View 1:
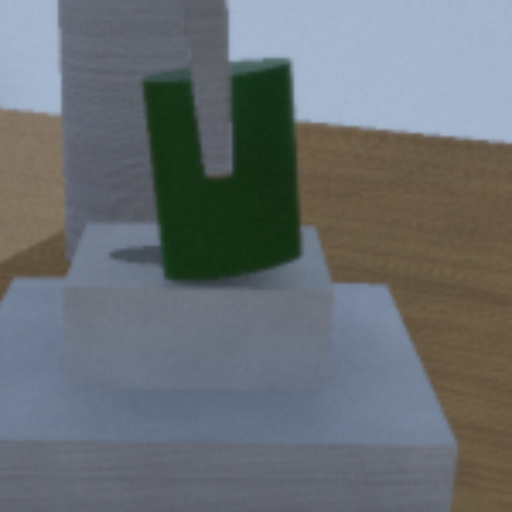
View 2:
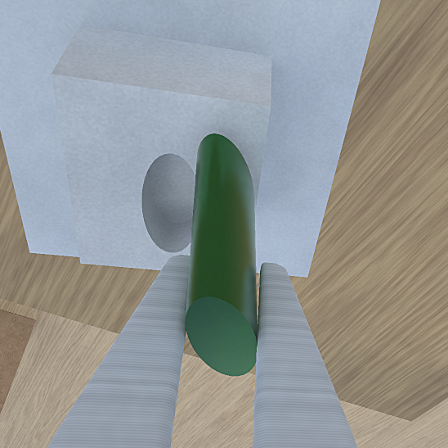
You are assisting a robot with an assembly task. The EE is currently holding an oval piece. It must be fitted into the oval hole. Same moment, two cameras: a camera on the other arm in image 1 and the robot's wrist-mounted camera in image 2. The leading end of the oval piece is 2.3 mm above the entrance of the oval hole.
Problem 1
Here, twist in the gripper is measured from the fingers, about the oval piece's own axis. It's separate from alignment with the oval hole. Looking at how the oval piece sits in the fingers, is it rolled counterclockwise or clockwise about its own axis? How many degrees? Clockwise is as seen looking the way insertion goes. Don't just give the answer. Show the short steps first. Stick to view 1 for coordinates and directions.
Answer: Across its leading end, its midline runs from [165, 277] to [299, 252]
Square in the fingers, that would run from [164, 270] to [303, 259]
So it's rolled about 15° counterclockwise
Final answer: Counterclockwise, 15°
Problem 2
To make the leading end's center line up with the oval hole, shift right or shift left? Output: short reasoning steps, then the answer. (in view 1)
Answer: Leading end at [233, 264], oval hole at [181, 255]
Gap along the axis ≈ 2.3 mm
Pushed straight in, it lands at [233, 276]
Its miss has a component of 52.4 px right
Scale that way ≈ 5.03 px/mm
Offset = 52.4 / 5.03 = 10.4 mm
Final answer: Left
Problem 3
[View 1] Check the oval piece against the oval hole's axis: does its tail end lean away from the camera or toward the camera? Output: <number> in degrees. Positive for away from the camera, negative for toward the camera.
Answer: -3
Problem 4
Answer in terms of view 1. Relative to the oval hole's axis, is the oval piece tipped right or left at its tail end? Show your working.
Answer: Leading end at [233, 264]
10 mm back along its center line: [229, 216]
If it were straight, that would be at [235, 215]
The difference has a component of 5.4 px left
At about 5.27 px/mm, that's 5.4 / 5.27 = 1.0 mm
Its tail end leans asin(1.0 / 10) = 6° that way, so its leading end points right
Final answer: Left
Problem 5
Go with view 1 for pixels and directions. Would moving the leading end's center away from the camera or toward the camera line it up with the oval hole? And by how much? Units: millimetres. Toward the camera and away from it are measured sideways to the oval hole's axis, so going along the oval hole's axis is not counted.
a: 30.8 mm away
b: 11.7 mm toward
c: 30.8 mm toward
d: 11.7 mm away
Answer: d
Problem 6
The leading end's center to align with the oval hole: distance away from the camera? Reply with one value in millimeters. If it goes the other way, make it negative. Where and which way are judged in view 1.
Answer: 11.7
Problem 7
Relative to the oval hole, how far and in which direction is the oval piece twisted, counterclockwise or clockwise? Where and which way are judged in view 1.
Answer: It's twisted 15° counterclockwise.
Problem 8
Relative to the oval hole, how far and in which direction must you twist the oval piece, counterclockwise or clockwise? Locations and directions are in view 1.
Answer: Twist it 15° clockwise.
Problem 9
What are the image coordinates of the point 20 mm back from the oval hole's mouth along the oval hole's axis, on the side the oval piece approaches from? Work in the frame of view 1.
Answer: [182, 159]
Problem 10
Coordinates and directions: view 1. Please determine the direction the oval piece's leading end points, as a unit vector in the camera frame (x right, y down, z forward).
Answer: [0.07, 0.92, 0.39]
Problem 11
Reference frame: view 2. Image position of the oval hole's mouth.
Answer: [171, 207]
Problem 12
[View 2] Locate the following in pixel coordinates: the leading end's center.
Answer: [226, 184]
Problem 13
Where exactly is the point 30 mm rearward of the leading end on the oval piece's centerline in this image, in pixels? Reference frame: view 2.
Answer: [224, 302]
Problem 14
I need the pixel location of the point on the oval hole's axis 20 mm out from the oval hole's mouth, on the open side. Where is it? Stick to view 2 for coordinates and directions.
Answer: [157, 272]
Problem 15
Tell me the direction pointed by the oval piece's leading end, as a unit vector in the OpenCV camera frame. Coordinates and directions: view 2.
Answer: [-0.10, -0.78, 0.62]
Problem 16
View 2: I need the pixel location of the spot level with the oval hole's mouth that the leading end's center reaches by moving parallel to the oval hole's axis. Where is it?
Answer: [227, 177]
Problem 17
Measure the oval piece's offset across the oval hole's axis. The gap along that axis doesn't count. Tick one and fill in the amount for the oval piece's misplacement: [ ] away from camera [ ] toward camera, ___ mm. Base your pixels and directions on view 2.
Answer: Toward camera, 11.3 mm
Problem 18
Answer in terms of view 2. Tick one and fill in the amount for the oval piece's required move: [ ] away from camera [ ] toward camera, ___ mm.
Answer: Away from camera, 11.3 mm
